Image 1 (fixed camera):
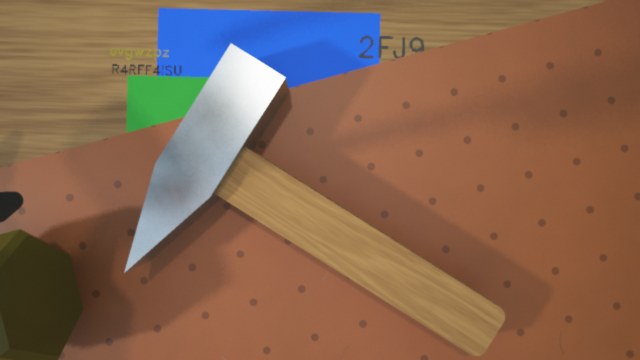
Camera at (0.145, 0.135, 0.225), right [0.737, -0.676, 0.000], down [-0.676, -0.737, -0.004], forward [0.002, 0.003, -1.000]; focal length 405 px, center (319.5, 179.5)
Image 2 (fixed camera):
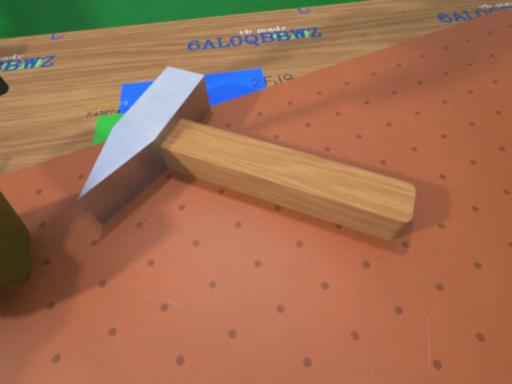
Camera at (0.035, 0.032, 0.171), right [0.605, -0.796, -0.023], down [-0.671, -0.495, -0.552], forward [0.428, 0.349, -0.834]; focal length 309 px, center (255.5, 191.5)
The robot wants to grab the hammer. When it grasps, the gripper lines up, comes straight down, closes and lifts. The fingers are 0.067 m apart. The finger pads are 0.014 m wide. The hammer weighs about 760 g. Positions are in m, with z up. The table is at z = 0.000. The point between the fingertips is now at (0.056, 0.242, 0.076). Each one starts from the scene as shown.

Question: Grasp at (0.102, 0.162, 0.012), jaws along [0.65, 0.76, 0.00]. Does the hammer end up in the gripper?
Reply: No.

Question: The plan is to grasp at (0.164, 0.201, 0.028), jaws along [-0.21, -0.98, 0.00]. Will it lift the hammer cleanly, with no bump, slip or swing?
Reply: No.
